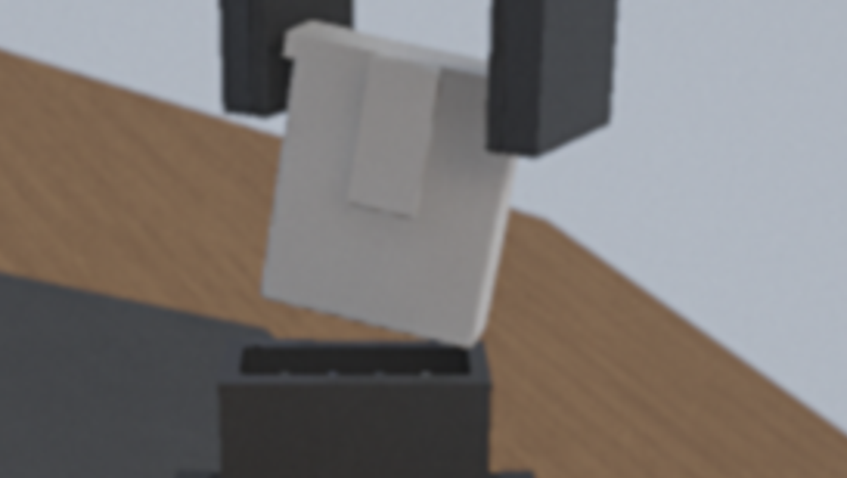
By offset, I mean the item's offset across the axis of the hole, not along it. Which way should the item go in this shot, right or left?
It should go left.

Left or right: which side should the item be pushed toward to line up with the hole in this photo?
left

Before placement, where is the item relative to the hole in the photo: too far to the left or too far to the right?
It's too far to the right.

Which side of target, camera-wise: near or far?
Far.

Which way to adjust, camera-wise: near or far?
Near.

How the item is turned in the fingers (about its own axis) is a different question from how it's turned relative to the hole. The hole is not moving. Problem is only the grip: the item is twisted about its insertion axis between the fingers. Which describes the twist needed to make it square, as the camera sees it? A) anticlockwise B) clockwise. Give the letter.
B

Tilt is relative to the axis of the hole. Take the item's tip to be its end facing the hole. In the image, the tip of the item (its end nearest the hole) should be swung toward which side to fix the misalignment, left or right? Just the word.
right

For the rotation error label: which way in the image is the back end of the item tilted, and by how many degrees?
Right, 9°

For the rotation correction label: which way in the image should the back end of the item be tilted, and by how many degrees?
Left, 9°

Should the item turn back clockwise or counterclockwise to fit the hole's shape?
counterclockwise

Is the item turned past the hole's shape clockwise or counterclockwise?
clockwise

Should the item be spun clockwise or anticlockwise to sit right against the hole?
anticlockwise
